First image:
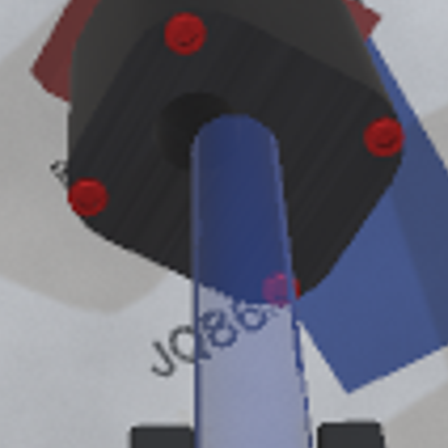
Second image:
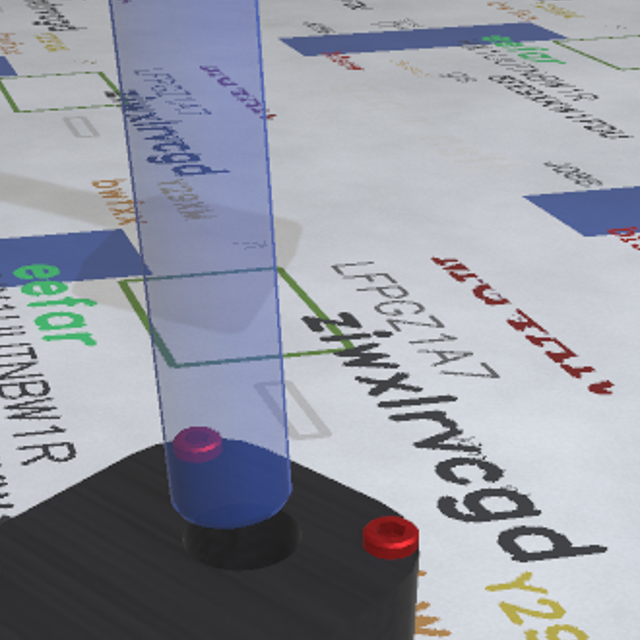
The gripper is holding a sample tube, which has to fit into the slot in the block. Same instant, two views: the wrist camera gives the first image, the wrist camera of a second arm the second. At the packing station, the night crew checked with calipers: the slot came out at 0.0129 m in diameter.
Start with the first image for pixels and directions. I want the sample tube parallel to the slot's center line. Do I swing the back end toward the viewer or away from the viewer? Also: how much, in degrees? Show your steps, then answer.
Tip at (234,150)
50 mm back along its center line: (248,361)
If it were straight, that would be at (271,337)
The difference has a component of 21.6 px away from the viewer
At about 7.46 px/mm, that's 21.6 / 7.46 = 2.9 mm
Its back end leans asin(2.9 / 50) = 3° that way, so its tip points toward the viewer
Answer: 3° toward
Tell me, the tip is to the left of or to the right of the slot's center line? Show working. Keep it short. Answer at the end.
Tip at (234,150), slot at (197,132)
Gap along the axis ≈ 7.7 mm
Pushed straight in, it lands at (230,128)
Its miss has a component of 32.6 px to the right
Scale that way ≈ 6.8 px/mm
Offset = 32.6 / 6.8 = 4.8 mm
Answer: Right
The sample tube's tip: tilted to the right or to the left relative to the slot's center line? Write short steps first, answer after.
Tip at (234,150)
50 mm back along its center line: (248,361)
If it were straight, that would be at (271,337)
The difference has a component of 26.7 px to the left
At about 8.85 px/mm, that's 26.7 / 8.85 = 3.0 mm
Its back end leans asin(3.0 / 50) = 3° that way, so its tip points to the right
Answer: Right
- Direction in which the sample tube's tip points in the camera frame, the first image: [0.00, -0.51, 0.86]
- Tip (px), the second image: (231,500)
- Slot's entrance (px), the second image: (241,536)
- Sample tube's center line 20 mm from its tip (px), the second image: (213,317)
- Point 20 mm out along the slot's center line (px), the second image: (236,371)
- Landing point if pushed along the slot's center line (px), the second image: (234,561)
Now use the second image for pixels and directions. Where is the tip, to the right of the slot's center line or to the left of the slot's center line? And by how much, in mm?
0.9 mm left
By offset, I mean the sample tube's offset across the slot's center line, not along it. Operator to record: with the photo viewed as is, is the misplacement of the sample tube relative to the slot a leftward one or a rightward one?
Leftward
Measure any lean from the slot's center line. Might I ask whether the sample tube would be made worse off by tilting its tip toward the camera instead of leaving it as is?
Yes
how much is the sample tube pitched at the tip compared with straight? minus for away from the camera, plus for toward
+4°
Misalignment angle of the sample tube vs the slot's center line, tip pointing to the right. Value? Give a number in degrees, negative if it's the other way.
+3
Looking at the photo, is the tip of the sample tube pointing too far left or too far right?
It's pointing too far right.
